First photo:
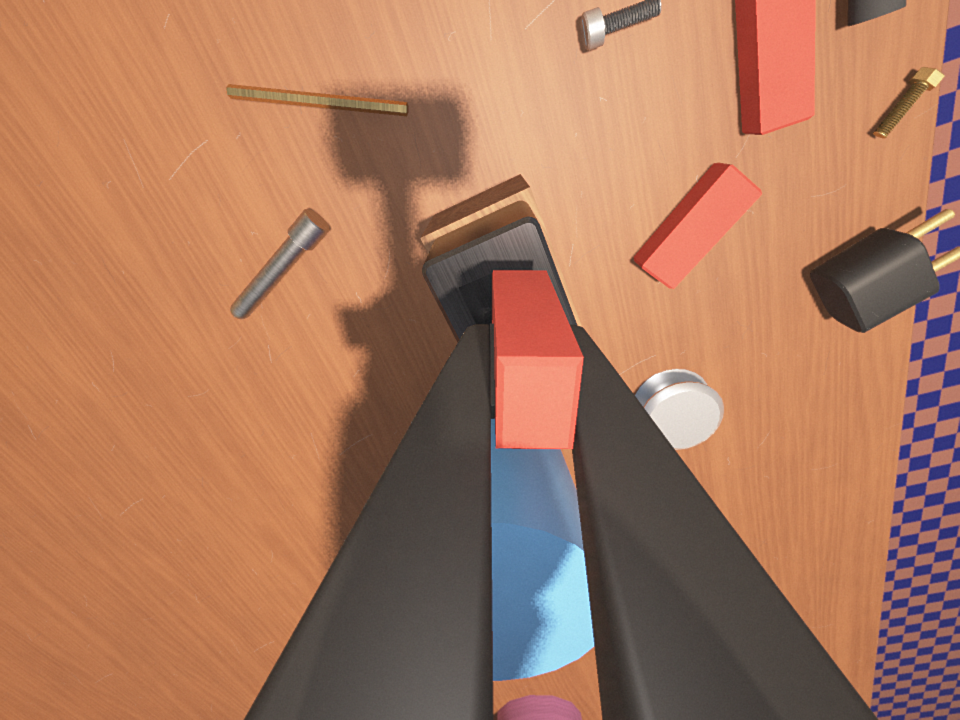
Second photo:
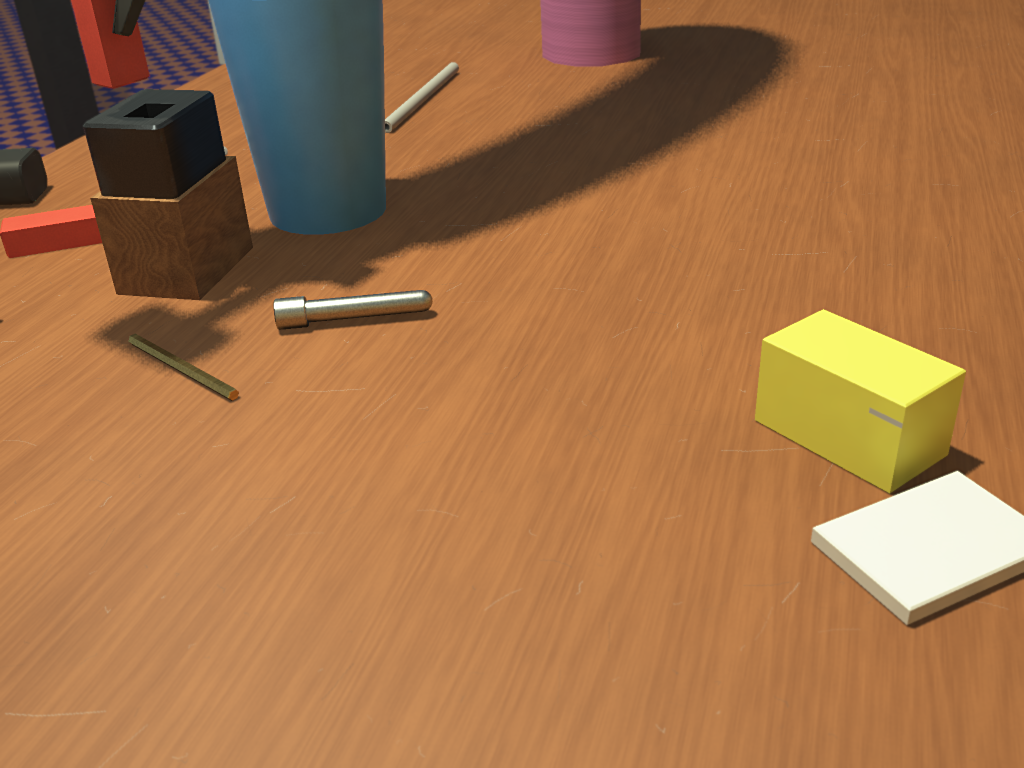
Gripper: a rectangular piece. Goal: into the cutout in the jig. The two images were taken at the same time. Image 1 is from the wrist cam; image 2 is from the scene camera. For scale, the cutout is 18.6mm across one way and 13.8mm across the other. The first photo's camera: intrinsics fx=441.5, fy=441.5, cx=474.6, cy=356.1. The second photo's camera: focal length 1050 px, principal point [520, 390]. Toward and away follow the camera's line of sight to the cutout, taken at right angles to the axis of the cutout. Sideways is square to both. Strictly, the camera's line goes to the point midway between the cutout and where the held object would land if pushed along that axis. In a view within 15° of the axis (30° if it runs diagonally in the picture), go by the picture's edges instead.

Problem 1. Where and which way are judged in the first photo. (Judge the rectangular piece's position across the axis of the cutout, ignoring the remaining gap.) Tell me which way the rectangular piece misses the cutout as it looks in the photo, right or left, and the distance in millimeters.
Right, 6.8 millimeters
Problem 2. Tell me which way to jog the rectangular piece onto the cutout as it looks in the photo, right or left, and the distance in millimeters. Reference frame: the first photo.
Left, 6.8 millimeters
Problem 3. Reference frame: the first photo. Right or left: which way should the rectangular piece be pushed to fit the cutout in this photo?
It should be pushed to the left.
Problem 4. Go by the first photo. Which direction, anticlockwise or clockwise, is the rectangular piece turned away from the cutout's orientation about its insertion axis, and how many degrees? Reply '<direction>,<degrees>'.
clockwise,24
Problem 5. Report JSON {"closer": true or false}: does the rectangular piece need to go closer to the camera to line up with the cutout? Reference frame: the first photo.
{"closer": false}
